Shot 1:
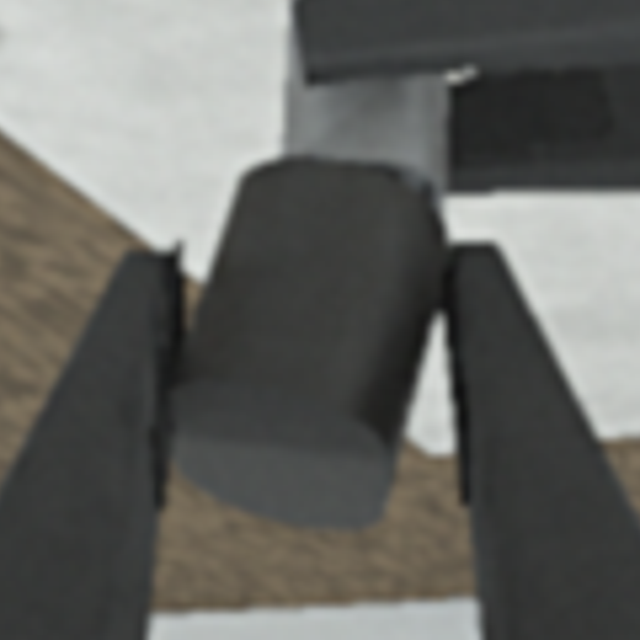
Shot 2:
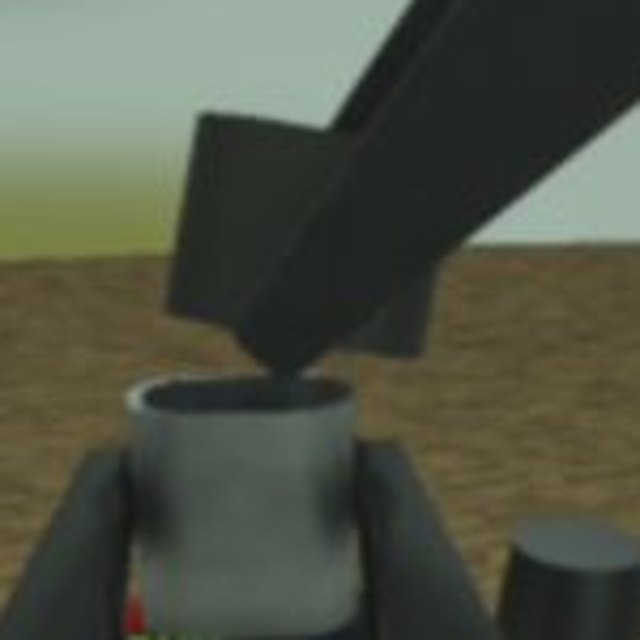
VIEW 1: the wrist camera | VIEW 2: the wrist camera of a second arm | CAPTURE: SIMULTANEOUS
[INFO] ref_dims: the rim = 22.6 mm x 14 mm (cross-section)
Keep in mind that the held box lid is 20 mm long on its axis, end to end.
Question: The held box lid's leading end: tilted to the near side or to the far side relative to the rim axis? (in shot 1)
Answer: Far side
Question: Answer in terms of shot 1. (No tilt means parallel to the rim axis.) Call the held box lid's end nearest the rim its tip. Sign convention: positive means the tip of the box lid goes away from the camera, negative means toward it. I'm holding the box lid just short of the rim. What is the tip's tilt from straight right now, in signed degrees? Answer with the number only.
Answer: 12
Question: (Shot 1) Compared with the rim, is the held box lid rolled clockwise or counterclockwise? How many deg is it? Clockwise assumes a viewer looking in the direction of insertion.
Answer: 2° clockwise
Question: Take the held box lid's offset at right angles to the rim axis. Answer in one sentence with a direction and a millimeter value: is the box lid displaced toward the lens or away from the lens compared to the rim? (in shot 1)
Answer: It is displaced 5 mm toward the lens.
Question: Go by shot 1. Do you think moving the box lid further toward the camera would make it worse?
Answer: Yes
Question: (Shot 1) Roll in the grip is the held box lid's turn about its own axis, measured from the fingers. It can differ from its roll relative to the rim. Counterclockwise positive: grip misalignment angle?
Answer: -2°
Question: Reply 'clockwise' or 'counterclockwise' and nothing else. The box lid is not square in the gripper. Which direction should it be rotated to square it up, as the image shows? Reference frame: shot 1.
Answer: counterclockwise
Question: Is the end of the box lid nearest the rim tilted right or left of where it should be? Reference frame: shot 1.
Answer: right
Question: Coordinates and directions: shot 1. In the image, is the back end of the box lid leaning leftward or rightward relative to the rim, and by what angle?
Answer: Leftward, 13°
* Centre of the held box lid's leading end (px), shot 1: (341, 244)
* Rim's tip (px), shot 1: (364, 205)
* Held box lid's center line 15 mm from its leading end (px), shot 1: (294, 403)
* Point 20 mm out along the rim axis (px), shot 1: (357, 432)
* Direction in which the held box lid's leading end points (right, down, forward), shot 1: [0.23, -0.83, 0.51]
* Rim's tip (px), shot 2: (239, 393)
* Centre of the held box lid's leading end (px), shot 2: (292, 336)
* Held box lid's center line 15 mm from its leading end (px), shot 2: (319, 188)
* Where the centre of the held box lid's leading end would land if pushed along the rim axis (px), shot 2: (293, 387)
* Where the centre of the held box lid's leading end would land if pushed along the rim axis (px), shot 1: (344, 183)
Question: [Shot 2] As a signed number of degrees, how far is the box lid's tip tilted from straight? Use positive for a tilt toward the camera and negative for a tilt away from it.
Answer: +12°
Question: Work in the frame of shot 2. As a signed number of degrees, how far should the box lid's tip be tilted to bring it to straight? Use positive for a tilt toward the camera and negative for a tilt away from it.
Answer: -12°
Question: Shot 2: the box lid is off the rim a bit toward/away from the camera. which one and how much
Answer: away, 1 mm
